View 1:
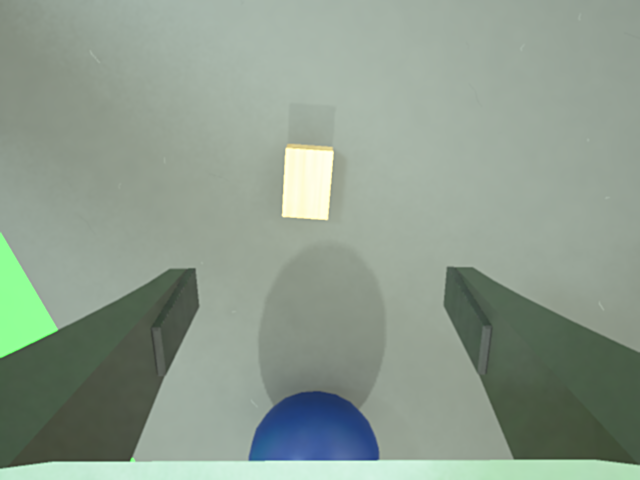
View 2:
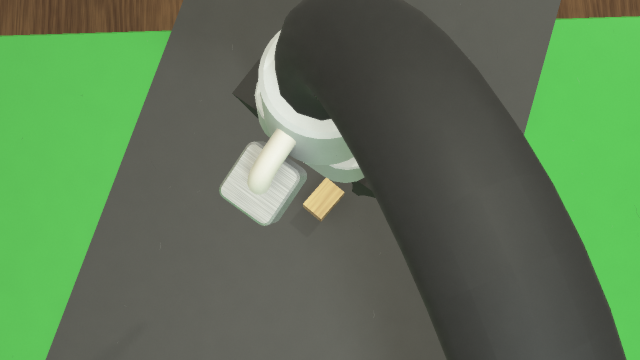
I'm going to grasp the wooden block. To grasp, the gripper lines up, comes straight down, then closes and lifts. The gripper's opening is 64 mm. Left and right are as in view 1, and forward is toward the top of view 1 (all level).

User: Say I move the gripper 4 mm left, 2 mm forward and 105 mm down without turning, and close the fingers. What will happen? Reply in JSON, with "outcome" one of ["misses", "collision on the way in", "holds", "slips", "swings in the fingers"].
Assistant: {"outcome": "holds"}

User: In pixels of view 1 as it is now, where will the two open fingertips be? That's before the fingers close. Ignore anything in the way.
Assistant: [240, 185] and [381, 184]

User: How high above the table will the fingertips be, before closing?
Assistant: 5 mm
